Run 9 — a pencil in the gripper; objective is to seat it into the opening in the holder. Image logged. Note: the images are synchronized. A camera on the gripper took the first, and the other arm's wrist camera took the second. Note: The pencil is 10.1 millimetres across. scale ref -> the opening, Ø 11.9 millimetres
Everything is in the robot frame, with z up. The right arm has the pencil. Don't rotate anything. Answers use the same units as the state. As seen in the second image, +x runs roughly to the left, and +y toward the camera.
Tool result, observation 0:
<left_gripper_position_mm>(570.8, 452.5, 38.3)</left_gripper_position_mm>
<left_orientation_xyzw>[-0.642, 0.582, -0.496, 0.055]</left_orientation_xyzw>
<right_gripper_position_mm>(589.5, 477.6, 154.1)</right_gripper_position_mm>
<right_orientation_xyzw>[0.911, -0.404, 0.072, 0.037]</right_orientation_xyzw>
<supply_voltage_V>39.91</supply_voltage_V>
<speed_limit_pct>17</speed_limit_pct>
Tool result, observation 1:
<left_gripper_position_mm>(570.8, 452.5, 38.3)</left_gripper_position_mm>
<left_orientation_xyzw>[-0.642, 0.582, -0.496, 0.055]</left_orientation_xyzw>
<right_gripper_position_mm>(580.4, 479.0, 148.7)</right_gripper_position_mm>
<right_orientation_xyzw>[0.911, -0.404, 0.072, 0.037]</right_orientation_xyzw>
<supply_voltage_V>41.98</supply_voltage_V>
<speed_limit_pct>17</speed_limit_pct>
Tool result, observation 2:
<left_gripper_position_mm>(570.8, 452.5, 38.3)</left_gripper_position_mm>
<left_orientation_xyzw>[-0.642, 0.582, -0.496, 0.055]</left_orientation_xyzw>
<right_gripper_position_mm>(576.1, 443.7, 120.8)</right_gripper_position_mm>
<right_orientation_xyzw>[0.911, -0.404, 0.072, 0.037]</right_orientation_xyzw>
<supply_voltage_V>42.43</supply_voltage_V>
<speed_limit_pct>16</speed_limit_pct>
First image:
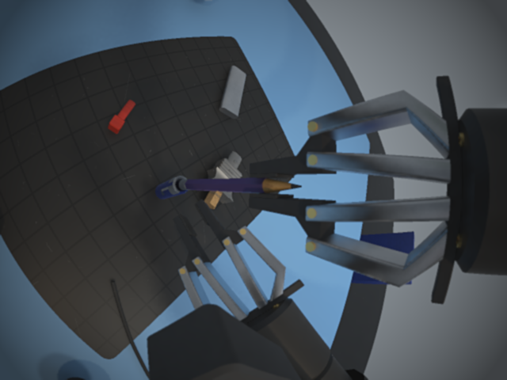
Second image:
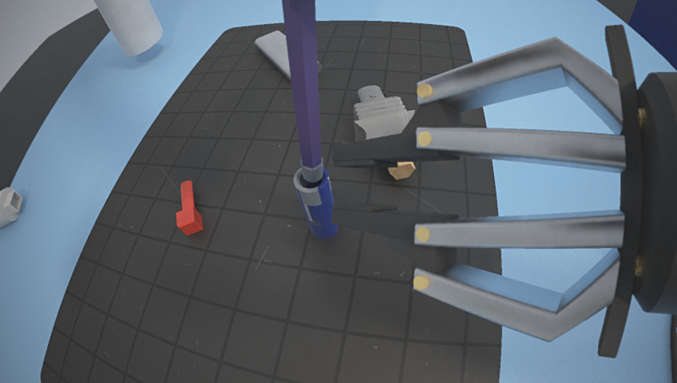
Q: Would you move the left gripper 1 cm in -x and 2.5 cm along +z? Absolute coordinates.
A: (560.8, 452.5, 63.3)
